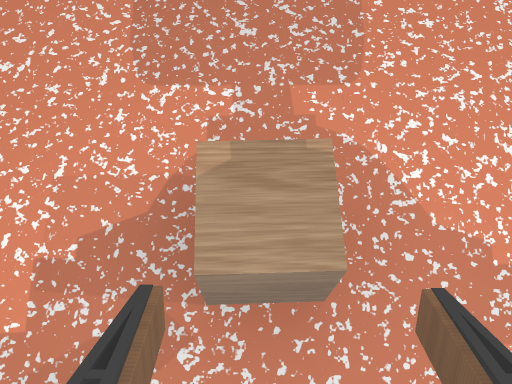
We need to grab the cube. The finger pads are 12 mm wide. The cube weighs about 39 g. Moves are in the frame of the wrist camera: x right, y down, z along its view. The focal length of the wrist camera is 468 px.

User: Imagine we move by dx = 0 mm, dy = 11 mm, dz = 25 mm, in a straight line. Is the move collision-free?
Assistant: Yes.

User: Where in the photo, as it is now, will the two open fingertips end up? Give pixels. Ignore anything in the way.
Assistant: [179, 325] and [386, 327]

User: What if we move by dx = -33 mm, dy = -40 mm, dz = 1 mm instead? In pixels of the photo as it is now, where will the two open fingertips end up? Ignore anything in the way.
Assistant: [25, 135] and [277, 139]

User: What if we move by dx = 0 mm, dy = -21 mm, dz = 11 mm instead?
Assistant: [173, 214] and [402, 217]

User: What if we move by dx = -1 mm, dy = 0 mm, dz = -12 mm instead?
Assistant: [146, 321] and [431, 324]

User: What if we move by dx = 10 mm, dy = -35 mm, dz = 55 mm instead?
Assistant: [223, 167] and [391, 169]

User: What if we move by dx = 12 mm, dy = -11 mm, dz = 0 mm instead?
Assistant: [214, 259] and [467, 263]
